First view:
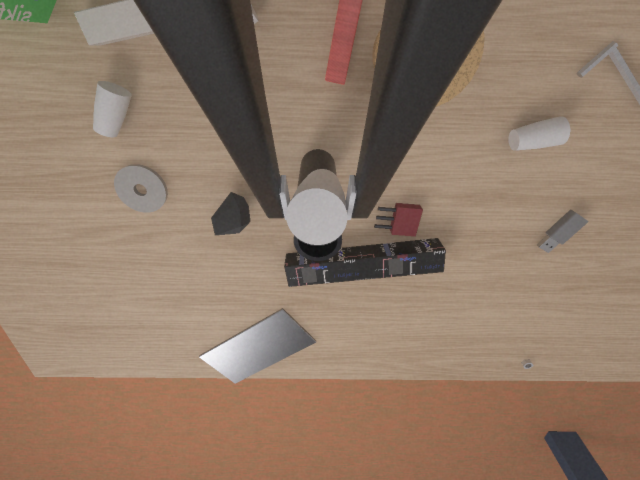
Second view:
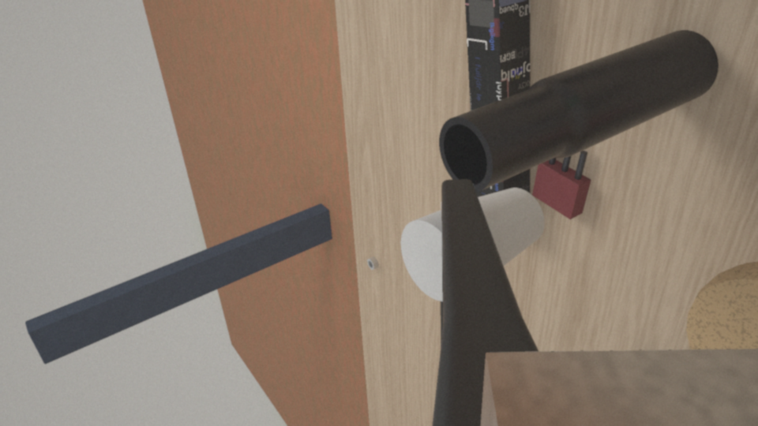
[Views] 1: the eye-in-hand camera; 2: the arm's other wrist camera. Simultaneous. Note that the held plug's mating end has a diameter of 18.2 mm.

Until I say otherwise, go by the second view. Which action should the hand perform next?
Swing the held plug's back end 5.4° to the far side, pivoting on its tip. Shift the held plug 21 mm toward the top of the picture and 22 mm to the far side. Then push it straight in.
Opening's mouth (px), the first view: (317,240)
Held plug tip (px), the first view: (322,186)
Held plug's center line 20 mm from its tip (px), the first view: (318,204)
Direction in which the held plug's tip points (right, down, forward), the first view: [0.07, -0.45, 0.89]
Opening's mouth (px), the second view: (464,155)
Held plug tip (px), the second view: (520,215)
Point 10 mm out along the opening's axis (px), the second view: (438,165)
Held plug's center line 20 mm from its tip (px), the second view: (464,243)
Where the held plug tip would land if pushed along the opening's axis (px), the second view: (544,203)
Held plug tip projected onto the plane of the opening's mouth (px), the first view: (321,179)
